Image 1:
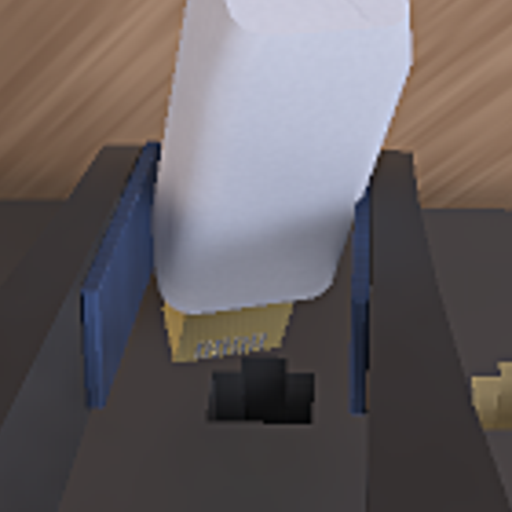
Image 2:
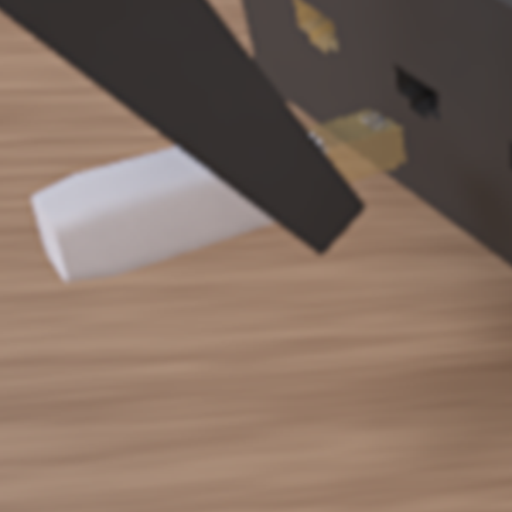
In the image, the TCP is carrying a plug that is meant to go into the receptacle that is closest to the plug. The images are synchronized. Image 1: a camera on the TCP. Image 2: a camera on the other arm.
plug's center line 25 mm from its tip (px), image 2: (251, 176)
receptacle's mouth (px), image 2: (417, 91)
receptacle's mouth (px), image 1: (261, 397)
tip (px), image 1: (220, 329)
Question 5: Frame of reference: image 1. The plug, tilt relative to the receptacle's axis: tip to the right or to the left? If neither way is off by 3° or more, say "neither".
left
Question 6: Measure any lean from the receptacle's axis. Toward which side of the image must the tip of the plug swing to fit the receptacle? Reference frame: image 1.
Right
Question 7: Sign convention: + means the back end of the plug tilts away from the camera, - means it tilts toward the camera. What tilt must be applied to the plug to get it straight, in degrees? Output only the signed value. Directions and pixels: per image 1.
+10
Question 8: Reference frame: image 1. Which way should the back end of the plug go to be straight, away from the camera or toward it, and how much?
Away from the camera, 10 degrees.
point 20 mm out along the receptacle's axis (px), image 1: (254, 283)
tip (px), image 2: (388, 135)
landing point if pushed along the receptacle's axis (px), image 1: (226, 386)
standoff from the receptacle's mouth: 1.04 cm
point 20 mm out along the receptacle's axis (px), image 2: (329, 144)
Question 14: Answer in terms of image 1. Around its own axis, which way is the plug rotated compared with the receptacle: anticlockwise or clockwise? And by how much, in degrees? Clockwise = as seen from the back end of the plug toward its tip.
18° anticlockwise
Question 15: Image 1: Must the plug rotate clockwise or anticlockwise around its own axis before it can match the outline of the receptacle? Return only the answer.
clockwise
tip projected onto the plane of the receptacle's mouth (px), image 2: (432, 107)
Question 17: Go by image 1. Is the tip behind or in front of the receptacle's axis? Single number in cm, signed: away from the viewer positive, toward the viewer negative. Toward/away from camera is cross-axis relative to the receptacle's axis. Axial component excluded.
0.20
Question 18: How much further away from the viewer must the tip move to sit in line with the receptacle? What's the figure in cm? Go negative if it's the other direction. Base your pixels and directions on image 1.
-0.20
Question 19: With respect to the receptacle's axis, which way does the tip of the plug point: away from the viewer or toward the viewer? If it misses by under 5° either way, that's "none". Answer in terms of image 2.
none
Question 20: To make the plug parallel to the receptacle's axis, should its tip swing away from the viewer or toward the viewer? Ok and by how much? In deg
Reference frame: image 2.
2° away
